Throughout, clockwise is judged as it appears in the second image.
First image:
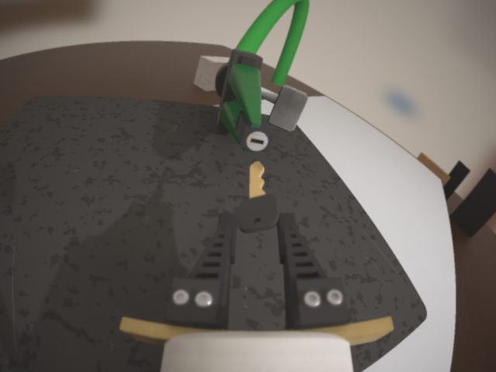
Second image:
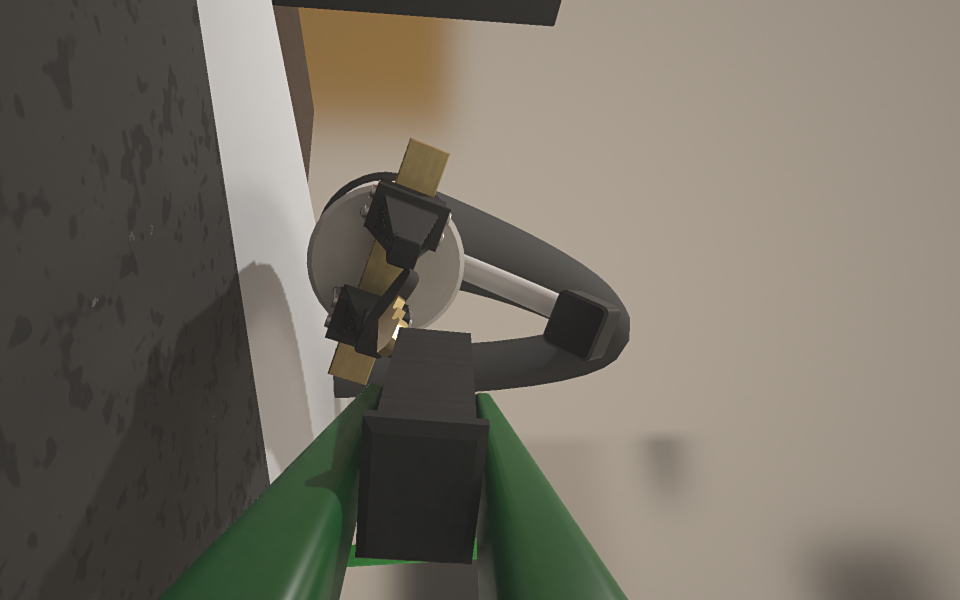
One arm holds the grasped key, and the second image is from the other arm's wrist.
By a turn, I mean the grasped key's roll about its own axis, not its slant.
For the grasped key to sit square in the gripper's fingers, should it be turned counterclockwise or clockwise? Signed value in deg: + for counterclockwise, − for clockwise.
18
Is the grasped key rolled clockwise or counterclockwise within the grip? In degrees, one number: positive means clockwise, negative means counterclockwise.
18
